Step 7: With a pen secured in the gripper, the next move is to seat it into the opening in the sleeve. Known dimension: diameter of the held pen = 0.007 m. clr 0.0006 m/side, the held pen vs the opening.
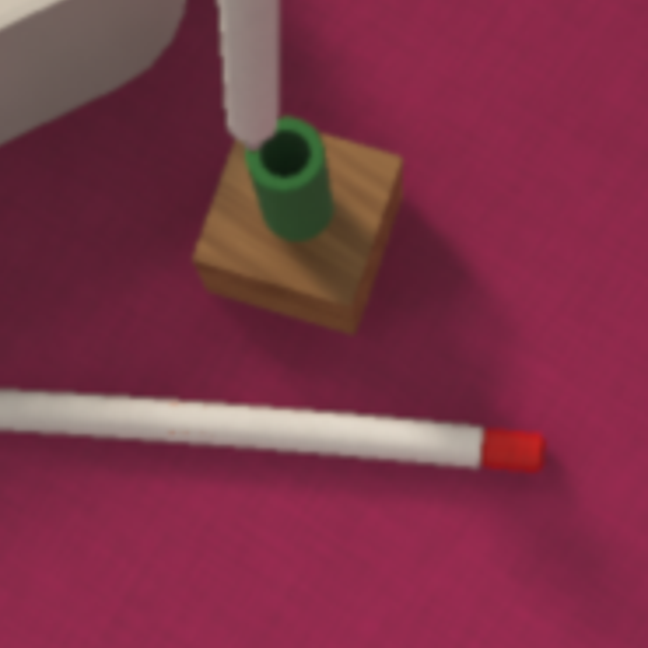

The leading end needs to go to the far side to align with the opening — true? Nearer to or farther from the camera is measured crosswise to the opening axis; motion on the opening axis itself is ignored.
Yes
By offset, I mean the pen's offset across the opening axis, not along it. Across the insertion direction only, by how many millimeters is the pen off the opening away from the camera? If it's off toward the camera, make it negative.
-3.0 mm
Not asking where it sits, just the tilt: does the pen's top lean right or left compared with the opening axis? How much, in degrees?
5 degrees right
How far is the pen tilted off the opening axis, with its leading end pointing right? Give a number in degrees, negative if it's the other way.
-5
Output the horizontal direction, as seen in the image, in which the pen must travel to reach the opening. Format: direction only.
right
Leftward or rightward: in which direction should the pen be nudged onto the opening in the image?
Rightward
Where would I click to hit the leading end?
(253, 152)
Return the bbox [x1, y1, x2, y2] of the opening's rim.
[258, 129, 311, 177]
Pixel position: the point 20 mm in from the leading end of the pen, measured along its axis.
(251, 99)
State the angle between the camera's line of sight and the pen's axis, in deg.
22
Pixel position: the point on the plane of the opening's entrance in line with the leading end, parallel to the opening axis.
(260, 177)
